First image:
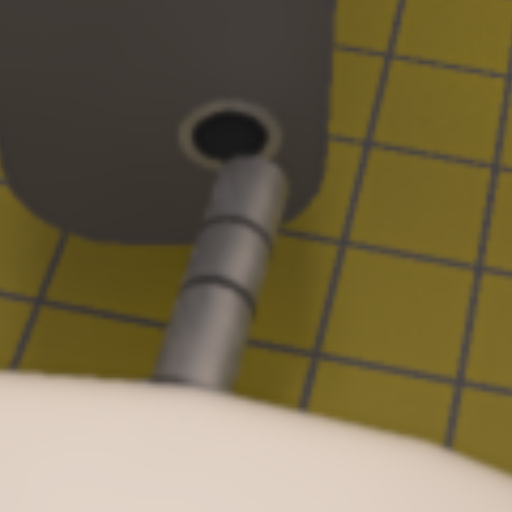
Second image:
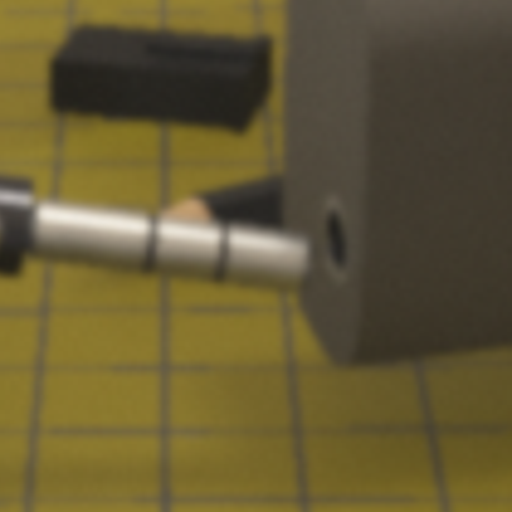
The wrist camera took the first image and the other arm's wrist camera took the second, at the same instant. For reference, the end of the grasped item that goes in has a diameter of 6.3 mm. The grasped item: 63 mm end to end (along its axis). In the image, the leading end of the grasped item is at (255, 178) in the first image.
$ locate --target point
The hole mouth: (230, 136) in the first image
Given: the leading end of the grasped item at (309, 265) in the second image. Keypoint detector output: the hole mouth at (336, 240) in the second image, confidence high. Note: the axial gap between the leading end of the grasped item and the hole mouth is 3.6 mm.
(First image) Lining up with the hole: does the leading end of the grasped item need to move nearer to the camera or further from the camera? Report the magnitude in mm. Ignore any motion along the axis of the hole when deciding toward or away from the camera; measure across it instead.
Nearer, 1.4 mm

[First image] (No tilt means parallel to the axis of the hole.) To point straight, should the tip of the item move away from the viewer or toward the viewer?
toward

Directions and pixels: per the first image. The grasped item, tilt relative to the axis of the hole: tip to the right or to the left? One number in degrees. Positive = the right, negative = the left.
11

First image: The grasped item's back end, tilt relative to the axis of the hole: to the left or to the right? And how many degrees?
Left, 11 deg
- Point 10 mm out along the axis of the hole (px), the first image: (228, 223)
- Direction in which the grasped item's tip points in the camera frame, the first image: [0.19, -0.69, 0.70]
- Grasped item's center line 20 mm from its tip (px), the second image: (121, 240)
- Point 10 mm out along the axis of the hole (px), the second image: (244, 250)
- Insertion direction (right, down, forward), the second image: [0.99, -0.12, 0.12]
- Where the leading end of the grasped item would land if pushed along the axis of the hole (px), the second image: (342, 261)
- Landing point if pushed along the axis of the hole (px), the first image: (254, 147)

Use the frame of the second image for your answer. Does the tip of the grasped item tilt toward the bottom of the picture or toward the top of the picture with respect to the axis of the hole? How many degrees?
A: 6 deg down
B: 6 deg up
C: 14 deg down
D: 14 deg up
C

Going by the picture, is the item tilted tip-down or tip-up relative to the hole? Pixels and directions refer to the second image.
tip-down

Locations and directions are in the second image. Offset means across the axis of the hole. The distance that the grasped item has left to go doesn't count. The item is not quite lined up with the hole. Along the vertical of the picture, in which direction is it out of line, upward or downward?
Downward

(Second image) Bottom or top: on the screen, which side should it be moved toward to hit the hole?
top
